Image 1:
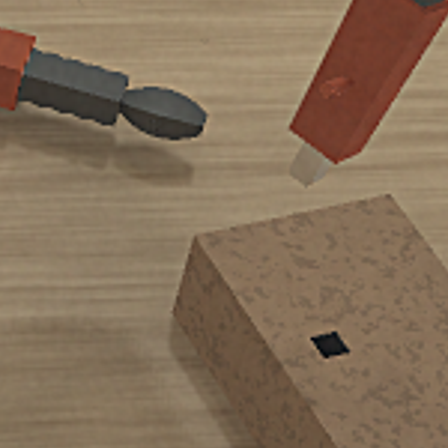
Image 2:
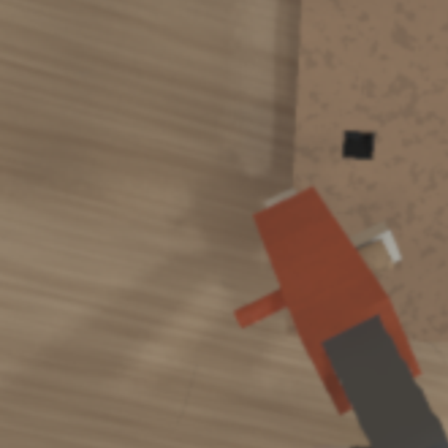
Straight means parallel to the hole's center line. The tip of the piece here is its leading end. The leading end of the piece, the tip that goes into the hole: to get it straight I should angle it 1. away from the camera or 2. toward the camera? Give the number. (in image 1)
1
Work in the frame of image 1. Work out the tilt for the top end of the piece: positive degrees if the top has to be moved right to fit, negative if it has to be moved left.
-10°
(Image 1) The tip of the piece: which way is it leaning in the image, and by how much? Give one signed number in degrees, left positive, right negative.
10°
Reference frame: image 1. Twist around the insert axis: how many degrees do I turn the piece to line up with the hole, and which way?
24°, clockwise
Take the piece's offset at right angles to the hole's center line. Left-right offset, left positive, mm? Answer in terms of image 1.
11.5 mm
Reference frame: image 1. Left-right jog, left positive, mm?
-11.5 mm
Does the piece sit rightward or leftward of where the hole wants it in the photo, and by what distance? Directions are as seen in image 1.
Leftward, 11.5 mm
